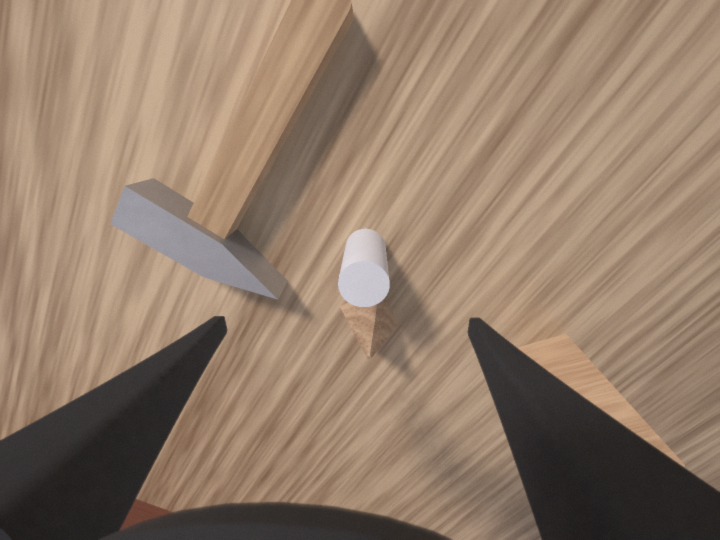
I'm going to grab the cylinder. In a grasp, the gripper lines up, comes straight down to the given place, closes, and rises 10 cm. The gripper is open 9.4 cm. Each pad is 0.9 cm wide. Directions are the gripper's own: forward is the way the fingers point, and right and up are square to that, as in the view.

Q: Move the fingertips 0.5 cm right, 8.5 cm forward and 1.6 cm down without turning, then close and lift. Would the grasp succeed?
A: Yes

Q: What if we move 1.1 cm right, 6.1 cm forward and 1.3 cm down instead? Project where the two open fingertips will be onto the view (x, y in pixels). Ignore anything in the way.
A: (291, 284) and (456, 284)

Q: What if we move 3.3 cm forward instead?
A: (253, 284) and (449, 285)

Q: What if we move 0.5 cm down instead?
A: (228, 334) and (466, 336)

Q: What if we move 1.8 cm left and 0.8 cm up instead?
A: (176, 305) and (423, 306)

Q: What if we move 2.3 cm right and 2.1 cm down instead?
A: (289, 366) and (519, 369)

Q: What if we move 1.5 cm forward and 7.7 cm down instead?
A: (263, 430) and (442, 433)

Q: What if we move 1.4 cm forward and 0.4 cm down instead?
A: (241, 313) and (458, 314)

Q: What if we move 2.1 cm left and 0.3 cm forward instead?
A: (177, 318) and (411, 320)
